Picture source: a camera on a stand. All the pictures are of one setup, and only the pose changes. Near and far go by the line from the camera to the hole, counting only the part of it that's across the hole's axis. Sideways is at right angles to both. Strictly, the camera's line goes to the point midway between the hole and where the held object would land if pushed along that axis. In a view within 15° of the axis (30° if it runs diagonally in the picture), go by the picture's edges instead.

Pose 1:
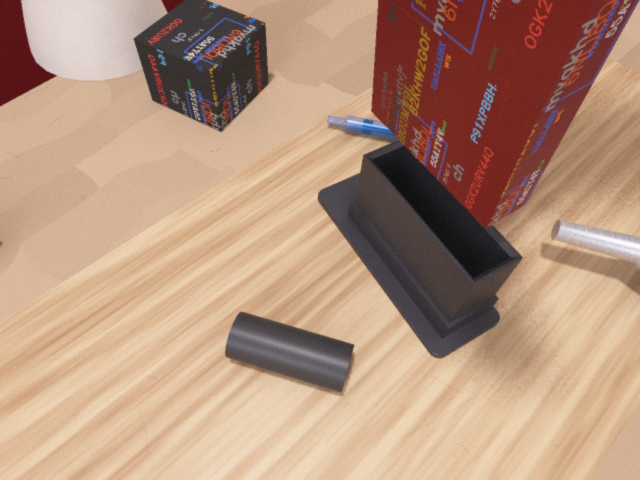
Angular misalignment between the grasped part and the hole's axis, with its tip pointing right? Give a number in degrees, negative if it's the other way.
+4

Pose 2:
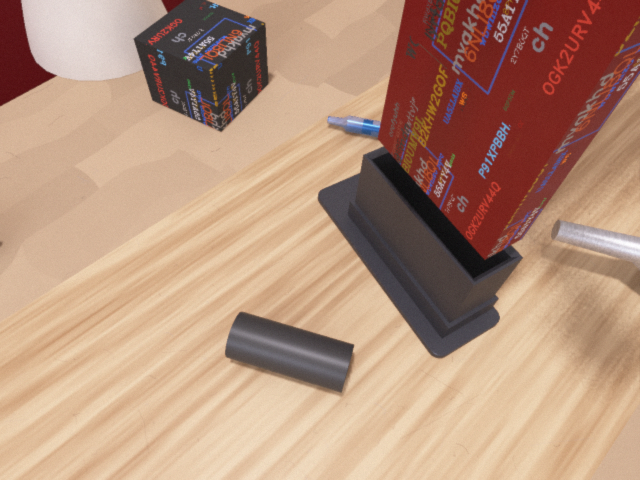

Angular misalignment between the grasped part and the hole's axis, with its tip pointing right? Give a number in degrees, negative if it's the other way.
0

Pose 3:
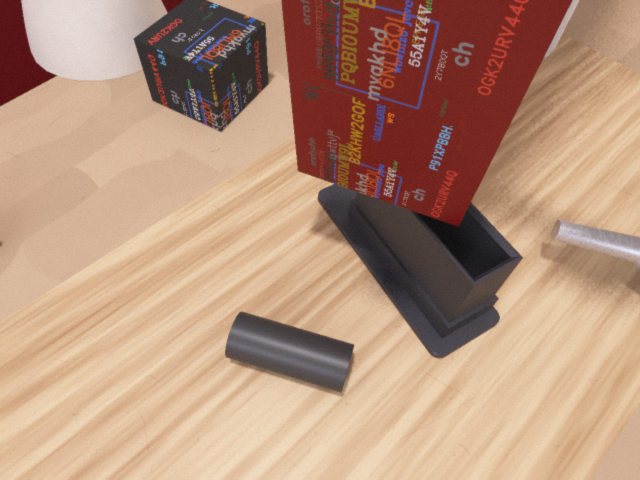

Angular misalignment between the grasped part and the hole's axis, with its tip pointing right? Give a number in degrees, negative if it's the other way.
+1

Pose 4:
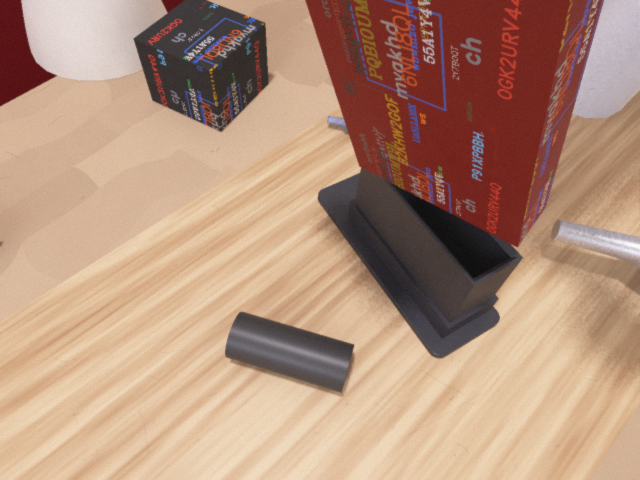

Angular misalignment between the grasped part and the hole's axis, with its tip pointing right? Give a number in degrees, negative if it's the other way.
+14

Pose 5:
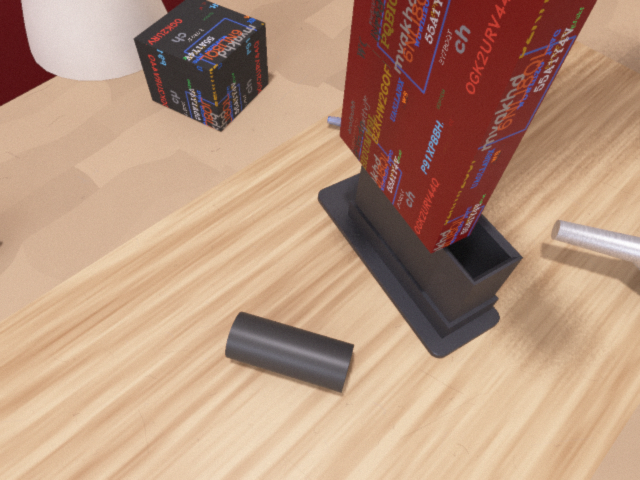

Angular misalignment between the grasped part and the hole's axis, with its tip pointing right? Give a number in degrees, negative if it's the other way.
0

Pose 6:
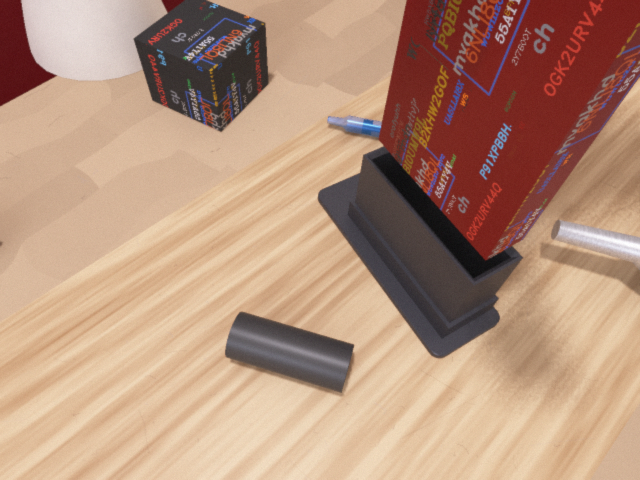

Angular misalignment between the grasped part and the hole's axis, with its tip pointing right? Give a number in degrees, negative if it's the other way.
0
